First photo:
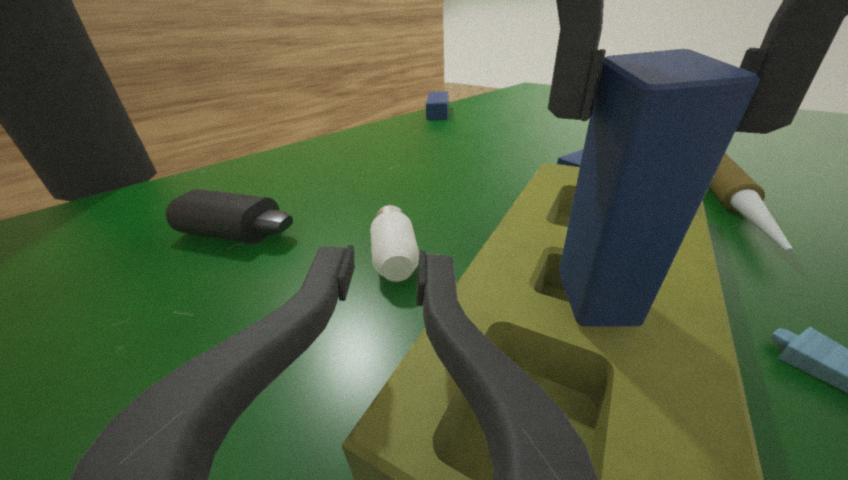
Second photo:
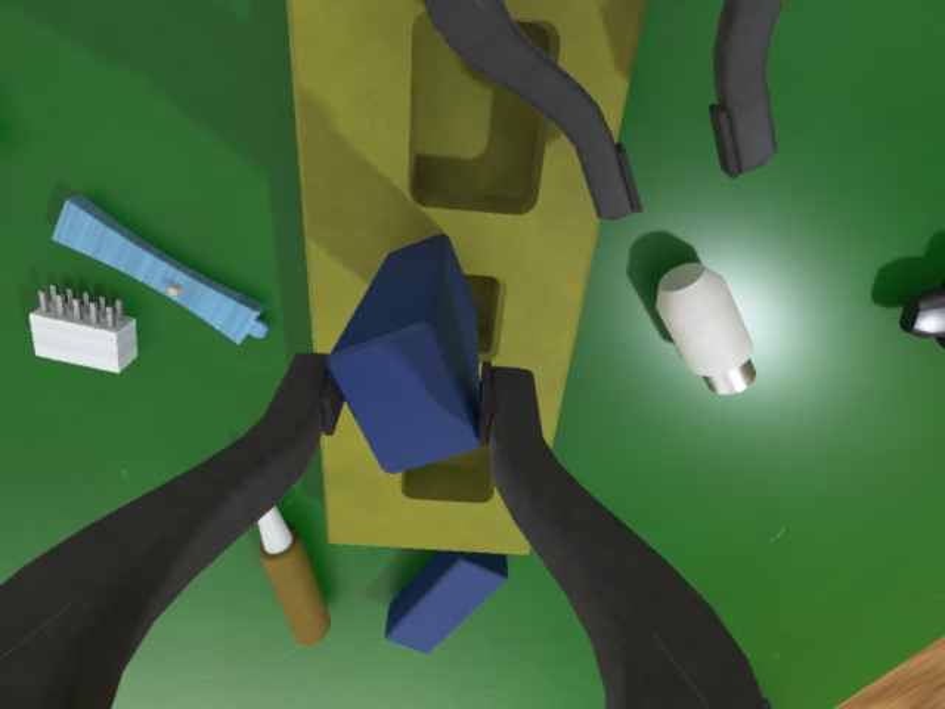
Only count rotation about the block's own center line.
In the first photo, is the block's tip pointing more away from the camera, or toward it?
away
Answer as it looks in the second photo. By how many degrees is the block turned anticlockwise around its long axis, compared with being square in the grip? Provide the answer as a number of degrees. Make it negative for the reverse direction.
+25
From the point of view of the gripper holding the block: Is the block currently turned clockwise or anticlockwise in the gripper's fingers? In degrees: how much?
25 deg anticlockwise
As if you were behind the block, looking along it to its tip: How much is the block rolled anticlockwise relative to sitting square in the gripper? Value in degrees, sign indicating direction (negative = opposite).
+25
